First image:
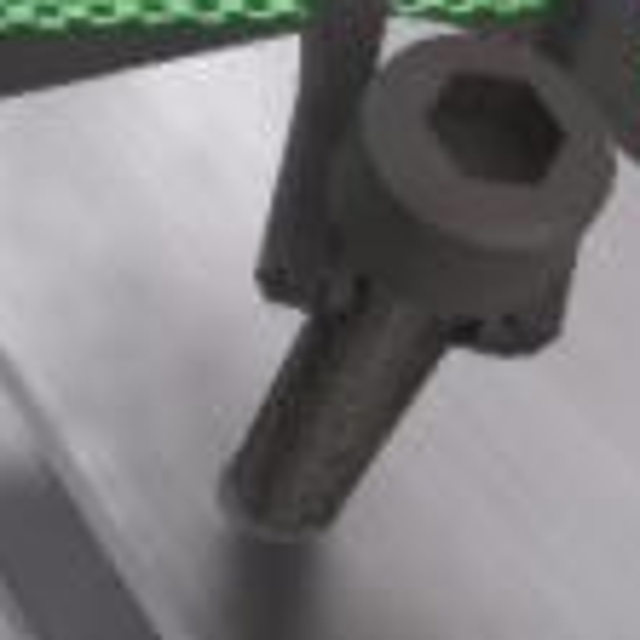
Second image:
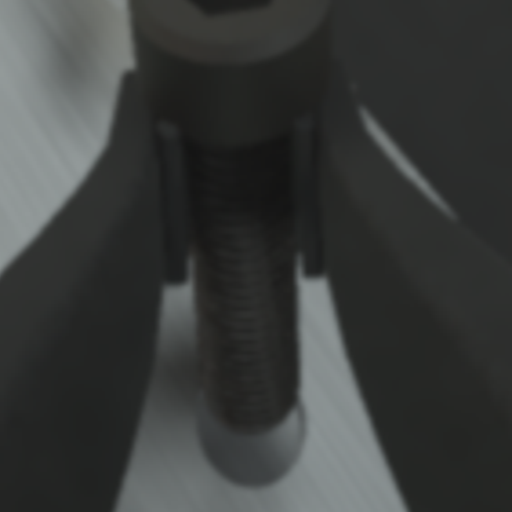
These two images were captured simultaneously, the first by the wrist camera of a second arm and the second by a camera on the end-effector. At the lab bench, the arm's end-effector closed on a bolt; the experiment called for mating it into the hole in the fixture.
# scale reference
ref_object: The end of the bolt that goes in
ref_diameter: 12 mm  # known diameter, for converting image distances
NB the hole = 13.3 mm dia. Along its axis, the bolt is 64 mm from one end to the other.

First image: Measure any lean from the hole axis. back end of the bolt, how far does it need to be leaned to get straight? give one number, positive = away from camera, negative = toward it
+17°
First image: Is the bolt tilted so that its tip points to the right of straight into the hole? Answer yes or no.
no
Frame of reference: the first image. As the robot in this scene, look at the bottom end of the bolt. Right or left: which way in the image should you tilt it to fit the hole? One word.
right
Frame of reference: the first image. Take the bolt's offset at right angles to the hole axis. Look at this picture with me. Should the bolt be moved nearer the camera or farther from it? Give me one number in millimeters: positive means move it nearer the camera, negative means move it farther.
-3 mm
